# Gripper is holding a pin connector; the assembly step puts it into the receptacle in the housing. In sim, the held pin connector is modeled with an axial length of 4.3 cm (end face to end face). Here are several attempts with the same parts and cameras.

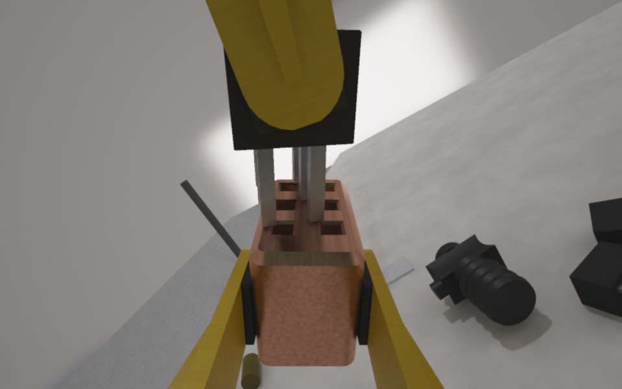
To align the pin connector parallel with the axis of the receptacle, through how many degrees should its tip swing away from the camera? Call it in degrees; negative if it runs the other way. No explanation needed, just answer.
0.0
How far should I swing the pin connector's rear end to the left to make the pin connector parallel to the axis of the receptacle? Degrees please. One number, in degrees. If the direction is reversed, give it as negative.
0.0
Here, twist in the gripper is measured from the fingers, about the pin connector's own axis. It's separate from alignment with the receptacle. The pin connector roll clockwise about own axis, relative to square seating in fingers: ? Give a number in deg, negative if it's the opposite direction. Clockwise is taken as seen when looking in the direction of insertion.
0.0
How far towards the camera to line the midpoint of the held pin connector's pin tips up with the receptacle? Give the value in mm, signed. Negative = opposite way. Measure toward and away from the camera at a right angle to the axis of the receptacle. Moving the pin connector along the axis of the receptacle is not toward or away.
2.6
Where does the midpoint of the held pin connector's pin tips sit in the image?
[285, 198]
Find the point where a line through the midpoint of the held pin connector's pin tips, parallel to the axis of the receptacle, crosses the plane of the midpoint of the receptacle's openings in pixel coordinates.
[285, 200]

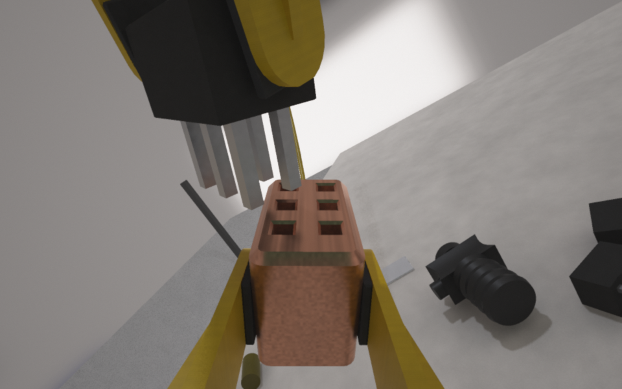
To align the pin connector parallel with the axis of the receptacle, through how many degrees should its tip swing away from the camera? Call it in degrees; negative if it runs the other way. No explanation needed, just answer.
2.3
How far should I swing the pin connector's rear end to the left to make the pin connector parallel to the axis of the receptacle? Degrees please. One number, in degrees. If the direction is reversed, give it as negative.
-8.2
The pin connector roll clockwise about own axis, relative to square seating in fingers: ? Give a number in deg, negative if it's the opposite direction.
8.9
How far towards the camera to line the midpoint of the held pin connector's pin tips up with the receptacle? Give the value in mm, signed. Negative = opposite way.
2.4
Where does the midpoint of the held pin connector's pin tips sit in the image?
[247, 186]
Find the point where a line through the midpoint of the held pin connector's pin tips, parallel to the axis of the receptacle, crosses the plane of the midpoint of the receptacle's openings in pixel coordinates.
[249, 203]

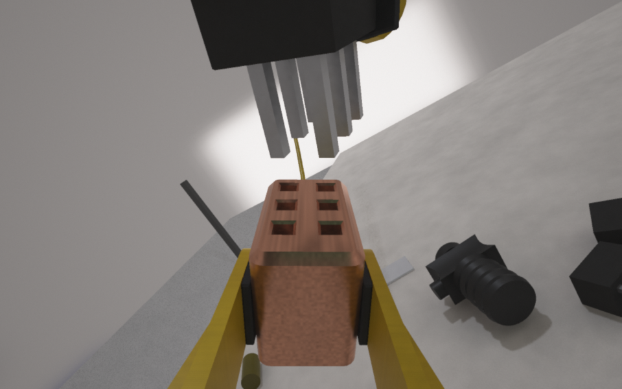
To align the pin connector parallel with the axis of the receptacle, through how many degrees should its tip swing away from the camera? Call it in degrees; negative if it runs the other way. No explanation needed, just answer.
-4.6
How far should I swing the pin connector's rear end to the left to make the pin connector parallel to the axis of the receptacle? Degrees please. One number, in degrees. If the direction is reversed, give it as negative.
-10.5
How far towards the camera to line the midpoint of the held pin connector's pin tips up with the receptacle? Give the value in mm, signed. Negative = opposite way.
0.7
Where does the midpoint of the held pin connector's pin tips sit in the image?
[321, 134]
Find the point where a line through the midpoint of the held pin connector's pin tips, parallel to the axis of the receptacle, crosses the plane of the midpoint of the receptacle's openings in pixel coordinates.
[319, 203]

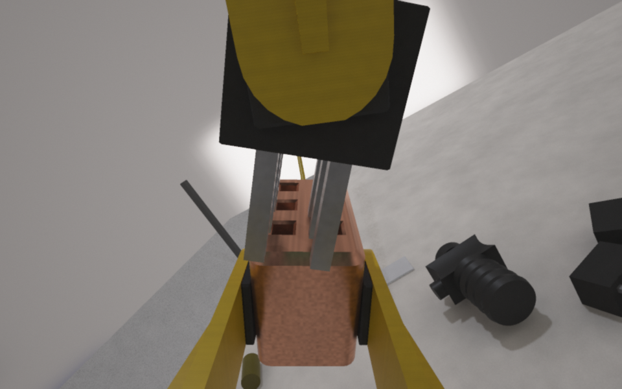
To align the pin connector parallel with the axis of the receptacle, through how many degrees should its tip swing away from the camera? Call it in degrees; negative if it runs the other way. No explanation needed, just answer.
7.1
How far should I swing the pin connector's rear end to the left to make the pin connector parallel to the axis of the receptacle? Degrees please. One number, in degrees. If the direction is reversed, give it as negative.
9.2
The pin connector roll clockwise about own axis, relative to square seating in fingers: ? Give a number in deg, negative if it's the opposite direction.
0.0
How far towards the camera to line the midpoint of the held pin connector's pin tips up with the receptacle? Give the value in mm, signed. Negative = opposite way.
-18.8
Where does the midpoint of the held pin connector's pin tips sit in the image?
[289, 232]
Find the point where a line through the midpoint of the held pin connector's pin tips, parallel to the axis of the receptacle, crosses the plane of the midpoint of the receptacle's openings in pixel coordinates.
[290, 243]

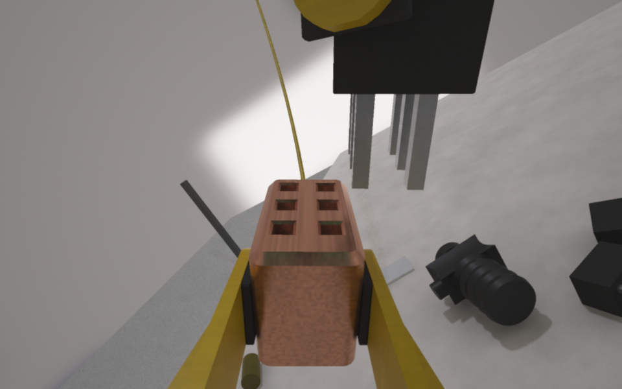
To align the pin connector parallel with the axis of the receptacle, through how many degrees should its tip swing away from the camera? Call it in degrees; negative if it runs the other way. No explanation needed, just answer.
0.0
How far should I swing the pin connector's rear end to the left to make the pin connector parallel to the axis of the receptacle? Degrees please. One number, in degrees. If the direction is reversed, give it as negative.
-1.1
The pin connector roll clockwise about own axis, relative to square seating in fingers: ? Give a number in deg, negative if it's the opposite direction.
-27.3
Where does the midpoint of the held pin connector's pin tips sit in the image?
[379, 167]
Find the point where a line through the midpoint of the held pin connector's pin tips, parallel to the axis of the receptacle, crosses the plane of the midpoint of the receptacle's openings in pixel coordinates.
[375, 206]

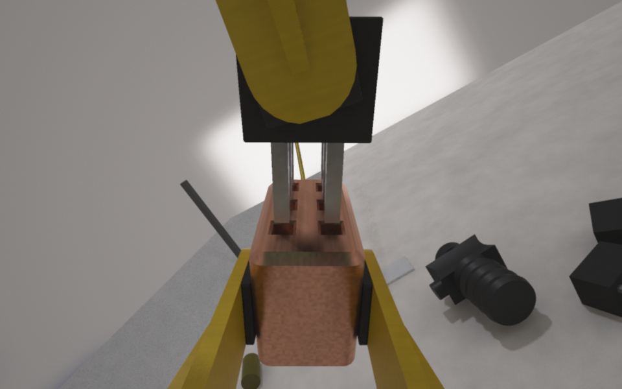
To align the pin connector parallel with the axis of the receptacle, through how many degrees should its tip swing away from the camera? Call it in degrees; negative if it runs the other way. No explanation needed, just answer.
0.0
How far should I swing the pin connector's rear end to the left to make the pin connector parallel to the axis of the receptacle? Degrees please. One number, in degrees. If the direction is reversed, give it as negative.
0.0
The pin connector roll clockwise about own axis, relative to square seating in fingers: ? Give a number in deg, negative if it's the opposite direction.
0.0
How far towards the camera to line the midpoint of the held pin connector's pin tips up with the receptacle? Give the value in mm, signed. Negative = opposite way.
0.0
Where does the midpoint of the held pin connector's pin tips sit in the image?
[307, 197]
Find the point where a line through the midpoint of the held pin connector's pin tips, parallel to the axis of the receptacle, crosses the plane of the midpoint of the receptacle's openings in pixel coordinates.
[307, 204]

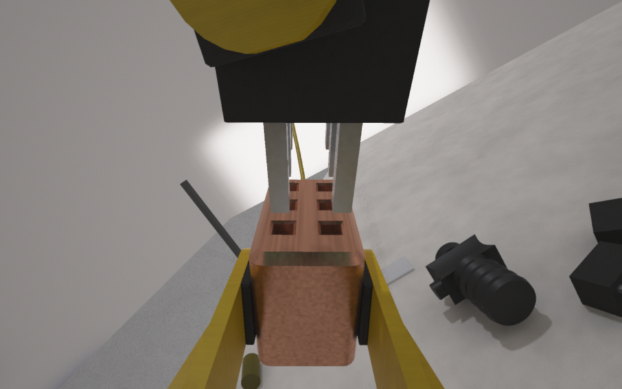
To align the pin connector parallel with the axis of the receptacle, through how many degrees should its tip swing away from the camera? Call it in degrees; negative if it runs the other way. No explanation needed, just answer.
-12.6
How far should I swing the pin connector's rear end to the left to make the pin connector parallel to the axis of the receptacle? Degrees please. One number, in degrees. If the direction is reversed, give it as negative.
0.3
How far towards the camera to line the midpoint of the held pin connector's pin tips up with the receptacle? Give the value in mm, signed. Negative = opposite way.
-11.3
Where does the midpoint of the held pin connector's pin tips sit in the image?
[309, 172]
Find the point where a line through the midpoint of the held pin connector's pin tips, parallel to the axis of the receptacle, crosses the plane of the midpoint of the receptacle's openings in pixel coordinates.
[309, 226]

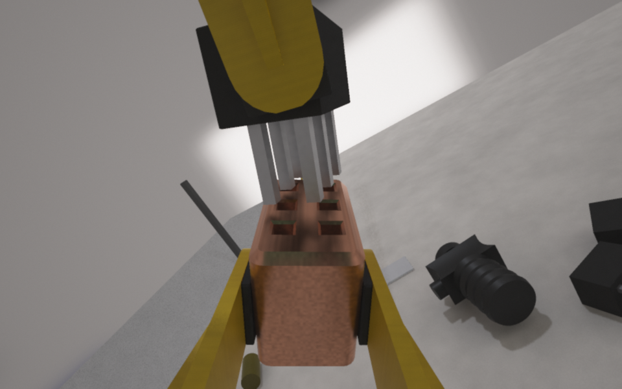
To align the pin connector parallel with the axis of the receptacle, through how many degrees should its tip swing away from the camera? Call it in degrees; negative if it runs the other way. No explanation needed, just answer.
8.2
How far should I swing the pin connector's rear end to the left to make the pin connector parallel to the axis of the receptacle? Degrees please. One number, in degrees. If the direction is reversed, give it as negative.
-9.3
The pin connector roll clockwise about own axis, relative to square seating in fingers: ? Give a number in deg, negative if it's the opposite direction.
14.5
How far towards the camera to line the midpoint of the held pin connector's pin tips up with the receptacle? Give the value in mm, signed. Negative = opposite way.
5.8
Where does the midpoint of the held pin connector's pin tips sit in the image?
[306, 186]
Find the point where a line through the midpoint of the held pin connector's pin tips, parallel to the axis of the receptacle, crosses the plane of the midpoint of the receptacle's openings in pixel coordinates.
[306, 195]
